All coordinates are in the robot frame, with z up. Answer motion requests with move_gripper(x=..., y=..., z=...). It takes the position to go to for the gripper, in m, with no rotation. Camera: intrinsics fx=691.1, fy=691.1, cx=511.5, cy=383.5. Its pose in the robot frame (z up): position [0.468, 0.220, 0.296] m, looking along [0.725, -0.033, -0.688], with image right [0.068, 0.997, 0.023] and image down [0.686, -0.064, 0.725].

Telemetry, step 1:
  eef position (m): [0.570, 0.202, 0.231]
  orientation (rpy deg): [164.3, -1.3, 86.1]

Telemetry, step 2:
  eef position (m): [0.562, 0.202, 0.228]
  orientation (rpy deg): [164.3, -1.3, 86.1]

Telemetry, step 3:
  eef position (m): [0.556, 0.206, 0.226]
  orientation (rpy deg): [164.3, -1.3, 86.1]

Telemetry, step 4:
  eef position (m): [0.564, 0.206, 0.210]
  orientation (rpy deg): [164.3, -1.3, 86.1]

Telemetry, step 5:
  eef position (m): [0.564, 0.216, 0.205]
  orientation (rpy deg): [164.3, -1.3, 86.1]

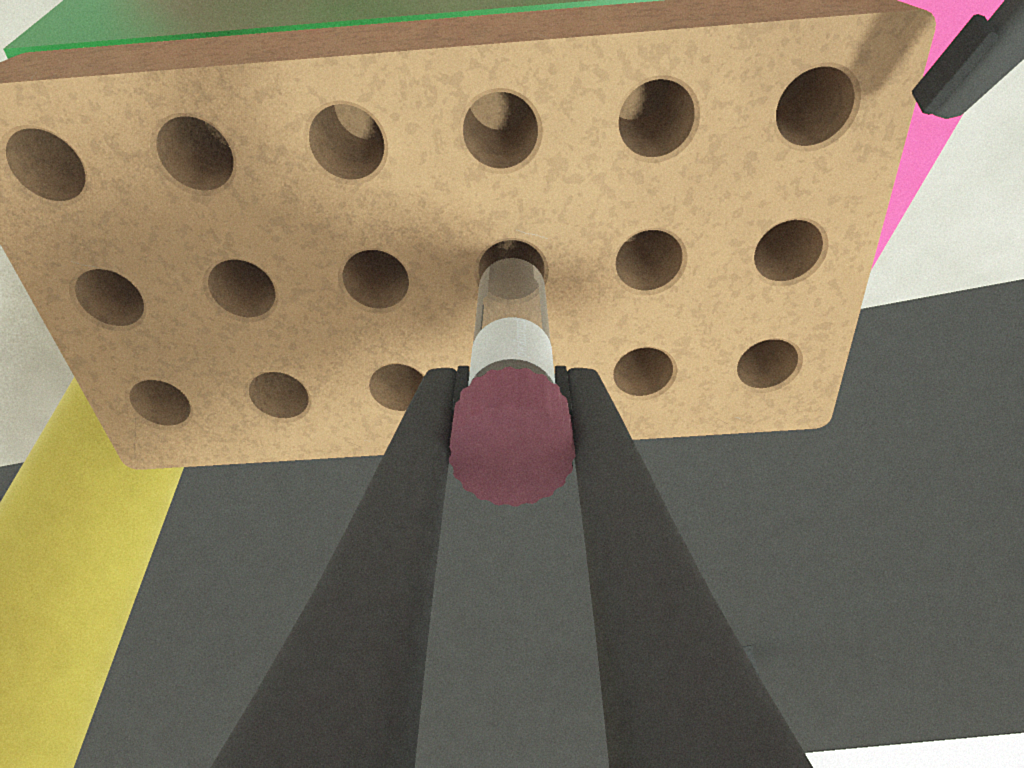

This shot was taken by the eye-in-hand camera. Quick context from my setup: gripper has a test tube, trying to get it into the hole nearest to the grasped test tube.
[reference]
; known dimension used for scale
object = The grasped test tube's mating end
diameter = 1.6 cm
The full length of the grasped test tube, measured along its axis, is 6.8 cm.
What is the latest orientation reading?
[164.3, -1.3, 86.1]

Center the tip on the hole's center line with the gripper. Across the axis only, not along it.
move_gripper(x=0.564, y=0.216, z=0.205)

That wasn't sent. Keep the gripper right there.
move_gripper(x=0.564, y=0.216, z=0.205)
